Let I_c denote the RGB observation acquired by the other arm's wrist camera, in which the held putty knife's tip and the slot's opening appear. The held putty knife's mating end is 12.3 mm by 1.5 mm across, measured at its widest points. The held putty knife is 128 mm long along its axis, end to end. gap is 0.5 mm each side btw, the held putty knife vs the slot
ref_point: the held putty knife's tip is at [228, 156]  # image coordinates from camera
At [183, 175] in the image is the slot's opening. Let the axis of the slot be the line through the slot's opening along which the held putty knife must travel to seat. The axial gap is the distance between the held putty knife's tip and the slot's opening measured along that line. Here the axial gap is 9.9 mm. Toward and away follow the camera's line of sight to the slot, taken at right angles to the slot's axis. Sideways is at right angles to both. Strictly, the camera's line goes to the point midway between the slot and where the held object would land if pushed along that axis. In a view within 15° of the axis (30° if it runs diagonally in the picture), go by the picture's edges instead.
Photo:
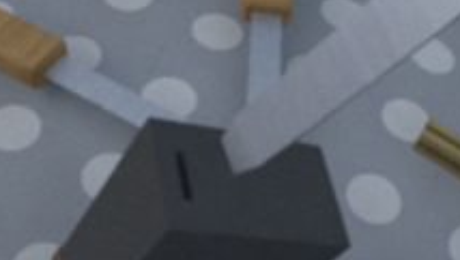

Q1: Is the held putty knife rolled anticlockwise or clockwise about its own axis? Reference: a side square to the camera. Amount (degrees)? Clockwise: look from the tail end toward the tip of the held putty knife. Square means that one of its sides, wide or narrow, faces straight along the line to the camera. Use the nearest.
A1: 24° clockwise

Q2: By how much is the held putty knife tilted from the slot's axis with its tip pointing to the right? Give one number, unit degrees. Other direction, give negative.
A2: -8

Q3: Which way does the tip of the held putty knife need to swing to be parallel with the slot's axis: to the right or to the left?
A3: Right

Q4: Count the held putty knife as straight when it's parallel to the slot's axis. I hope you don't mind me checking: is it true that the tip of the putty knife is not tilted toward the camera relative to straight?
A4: Yes

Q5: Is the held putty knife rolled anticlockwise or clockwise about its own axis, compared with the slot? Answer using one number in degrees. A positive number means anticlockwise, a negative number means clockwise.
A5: +15

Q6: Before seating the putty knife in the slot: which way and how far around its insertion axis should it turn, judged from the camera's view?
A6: clockwise 15°

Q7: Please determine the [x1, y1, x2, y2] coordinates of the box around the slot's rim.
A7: [174, 150, 193, 200]

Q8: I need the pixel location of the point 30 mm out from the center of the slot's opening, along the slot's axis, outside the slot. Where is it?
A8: [249, 92]

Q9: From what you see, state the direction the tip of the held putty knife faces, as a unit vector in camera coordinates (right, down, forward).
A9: [-0.41, 0.40, 0.82]

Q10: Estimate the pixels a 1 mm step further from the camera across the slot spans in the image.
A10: 3.2

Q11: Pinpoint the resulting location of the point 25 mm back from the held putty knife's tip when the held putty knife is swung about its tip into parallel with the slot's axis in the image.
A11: [288, 84]

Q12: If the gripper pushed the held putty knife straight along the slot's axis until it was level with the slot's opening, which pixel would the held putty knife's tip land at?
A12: [208, 180]
